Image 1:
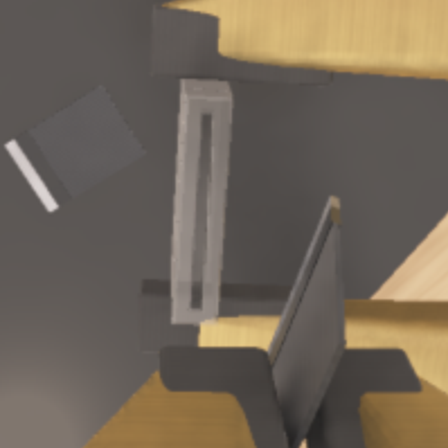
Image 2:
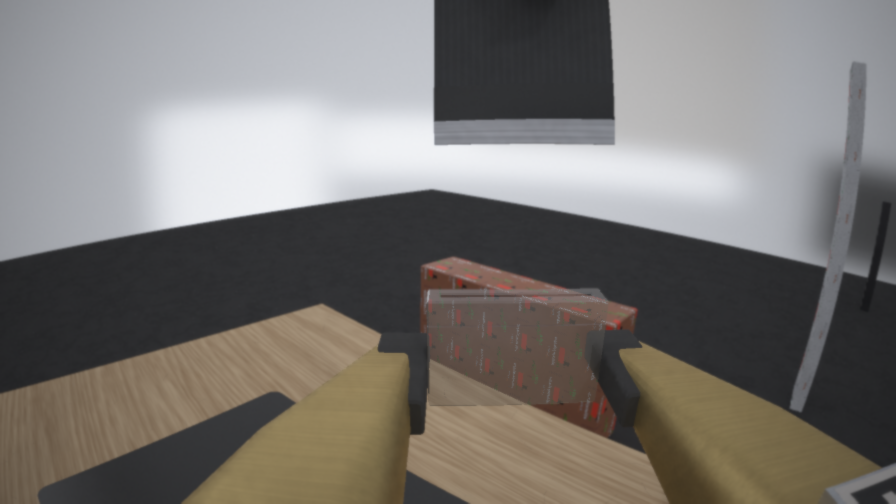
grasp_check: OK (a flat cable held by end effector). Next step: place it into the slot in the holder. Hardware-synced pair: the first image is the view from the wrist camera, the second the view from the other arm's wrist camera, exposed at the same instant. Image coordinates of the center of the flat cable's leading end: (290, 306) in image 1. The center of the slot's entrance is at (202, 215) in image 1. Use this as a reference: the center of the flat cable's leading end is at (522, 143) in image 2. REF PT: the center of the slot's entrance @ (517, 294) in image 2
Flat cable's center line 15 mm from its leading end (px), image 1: (287, 357)
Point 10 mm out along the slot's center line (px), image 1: (204, 237)
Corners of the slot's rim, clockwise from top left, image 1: (202, 114), (214, 114), (201, 310), (190, 310)
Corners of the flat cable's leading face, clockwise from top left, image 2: (434, 145), (613, 144), (613, 145), (436, 145)
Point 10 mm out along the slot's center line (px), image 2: (520, 245)
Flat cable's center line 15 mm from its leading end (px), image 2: (521, 55)
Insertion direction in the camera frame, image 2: [0.00, 0.96, 0.28]
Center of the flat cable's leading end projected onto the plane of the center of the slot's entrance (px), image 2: (516, 314)
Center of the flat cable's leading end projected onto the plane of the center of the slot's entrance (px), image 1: (267, 228)
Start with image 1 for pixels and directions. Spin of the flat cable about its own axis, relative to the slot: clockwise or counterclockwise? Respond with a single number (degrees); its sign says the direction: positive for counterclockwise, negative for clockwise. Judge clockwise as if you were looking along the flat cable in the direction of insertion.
-16
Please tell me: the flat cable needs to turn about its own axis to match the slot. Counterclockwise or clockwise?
Counterclockwise
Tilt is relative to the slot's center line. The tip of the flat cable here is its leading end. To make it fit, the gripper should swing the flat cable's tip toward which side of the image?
Left
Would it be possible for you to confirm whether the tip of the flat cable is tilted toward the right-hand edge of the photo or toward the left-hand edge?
It is tilted toward the right-hand edge.
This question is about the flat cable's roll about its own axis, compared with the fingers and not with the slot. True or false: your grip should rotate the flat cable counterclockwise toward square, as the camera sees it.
True
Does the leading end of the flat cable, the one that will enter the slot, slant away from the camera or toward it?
away
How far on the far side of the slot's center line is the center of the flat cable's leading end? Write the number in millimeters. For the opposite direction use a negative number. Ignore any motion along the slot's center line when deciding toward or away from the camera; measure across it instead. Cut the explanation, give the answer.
4.2
